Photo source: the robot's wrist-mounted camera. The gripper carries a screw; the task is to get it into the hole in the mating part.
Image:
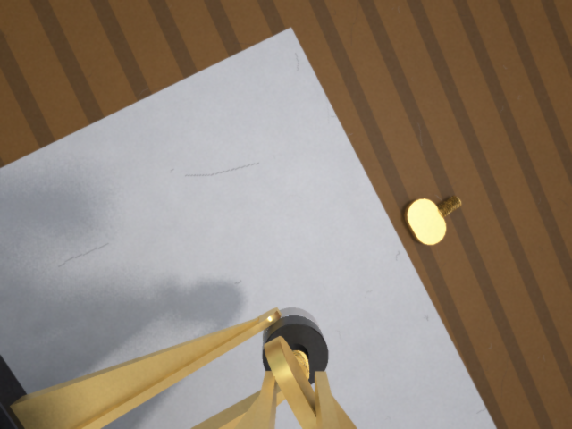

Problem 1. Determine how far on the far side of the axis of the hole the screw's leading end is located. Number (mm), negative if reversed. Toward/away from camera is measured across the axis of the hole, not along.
-0.5

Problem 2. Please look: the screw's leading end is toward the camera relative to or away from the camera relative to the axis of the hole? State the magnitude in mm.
Toward, 0.5 mm

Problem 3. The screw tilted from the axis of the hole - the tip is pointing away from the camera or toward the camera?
Away

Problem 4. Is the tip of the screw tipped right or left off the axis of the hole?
Right

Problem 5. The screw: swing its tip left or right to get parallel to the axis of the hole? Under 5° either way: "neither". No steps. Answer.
neither

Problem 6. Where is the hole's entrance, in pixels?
(295, 356)

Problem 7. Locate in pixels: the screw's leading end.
(296, 362)

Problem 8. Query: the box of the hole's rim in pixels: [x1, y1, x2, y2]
[282, 343, 308, 369]

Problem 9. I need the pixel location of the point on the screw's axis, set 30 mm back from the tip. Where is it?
(295, 392)

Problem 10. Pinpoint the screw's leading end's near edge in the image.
(294, 350)

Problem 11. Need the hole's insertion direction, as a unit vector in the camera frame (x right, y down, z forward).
[-0.05, -0.04, 1.00]

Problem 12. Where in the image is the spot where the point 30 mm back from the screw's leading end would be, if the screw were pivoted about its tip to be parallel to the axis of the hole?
(303, 402)

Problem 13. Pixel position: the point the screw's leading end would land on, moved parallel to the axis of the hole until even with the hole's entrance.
(295, 355)
